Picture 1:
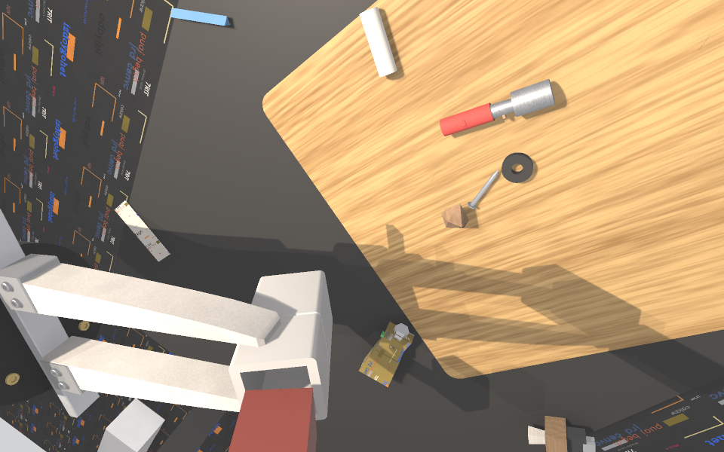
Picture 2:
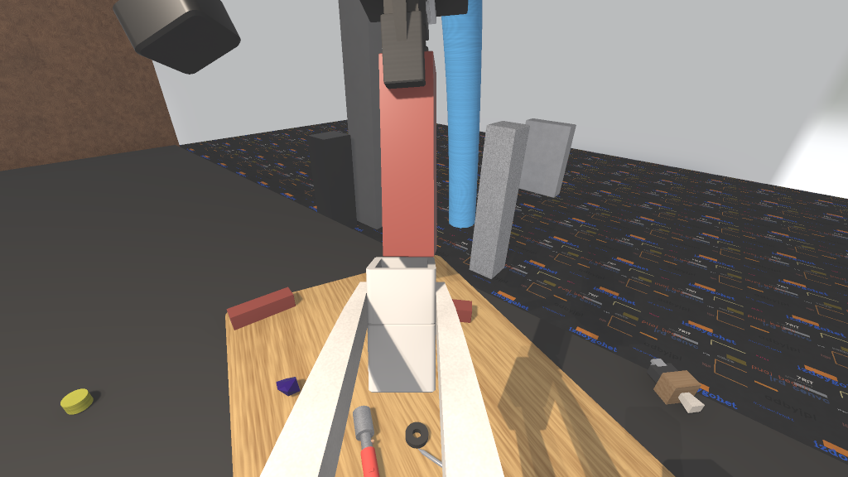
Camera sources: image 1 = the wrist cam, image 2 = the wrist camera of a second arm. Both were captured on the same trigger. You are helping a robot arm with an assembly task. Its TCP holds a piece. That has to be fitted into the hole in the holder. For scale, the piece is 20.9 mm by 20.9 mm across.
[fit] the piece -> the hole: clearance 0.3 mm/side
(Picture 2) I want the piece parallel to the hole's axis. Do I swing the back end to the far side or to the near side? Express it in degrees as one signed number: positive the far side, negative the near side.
-1

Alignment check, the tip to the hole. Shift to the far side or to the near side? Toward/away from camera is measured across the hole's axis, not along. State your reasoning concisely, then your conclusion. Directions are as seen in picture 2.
Picture 2: tip at (411, 253), hole at (402, 262)
Picture 1: tip at (282, 411), hole at (279, 393)
Let g be the gap along the axis, d the offset away from picture 2's camera, and s the offset to the right in picture 2
s ≈ 3.8 mm
In picture 2 it looks 4.1 mm out along the axis: 0.98 g + 0.19 d = 4.1
In picture 1 it looks 2.0 mm across the axis (right is positive): 0.93 d + 0.37 s = 2.0
Solving: g = 4.1 mm, d = 0.6 mm
=> Near side

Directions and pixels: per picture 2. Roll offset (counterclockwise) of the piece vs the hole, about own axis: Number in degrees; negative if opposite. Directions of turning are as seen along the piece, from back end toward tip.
-5

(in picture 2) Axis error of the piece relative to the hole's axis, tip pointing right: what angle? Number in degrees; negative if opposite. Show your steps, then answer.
Tip at (411, 253)
50 mm back along its center line: (410, 135)
If it were straight, that would be at (411, 135)
The difference has a component of 0.8 px left
At about 2.38 px/mm, that's 0.8 / 2.38 = 0.3 mm
Its back end leans asin(0.3 / 50) = 0° that way
=> 0

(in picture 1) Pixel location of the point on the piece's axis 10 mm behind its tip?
(278, 439)

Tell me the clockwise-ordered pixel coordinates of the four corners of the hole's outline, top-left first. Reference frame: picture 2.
(381, 258), (427, 258), (427, 267), (374, 267)

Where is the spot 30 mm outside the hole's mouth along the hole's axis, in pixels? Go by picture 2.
(402, 193)

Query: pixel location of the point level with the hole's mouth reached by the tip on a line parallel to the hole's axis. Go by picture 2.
(411, 262)

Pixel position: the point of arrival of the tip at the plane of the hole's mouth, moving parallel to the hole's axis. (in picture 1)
(284, 401)

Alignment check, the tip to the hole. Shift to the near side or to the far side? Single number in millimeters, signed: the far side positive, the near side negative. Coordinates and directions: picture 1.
-3.3

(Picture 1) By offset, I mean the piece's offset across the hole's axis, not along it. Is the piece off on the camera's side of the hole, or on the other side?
the other side

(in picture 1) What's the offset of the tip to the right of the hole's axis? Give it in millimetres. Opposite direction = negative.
2.0
